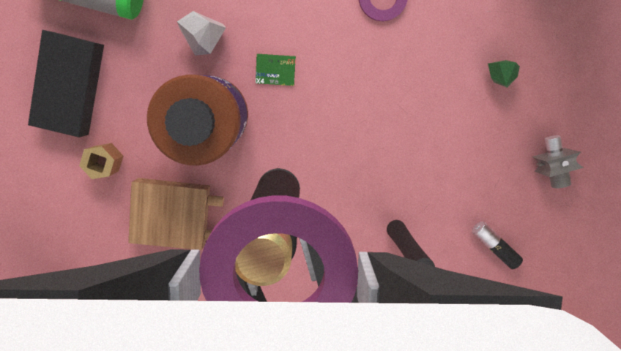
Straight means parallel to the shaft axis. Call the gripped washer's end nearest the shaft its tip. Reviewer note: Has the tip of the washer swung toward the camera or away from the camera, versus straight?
The tip has swung 6° toward the camera.

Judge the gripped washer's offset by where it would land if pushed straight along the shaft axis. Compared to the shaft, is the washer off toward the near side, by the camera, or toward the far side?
Toward the near side, 7 mm.

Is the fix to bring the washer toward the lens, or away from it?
Away from the lens, 7 mm.

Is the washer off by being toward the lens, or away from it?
Toward the lens, 7 mm.

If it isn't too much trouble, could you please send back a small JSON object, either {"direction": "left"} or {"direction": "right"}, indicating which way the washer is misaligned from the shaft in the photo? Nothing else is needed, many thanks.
{"direction": "right"}
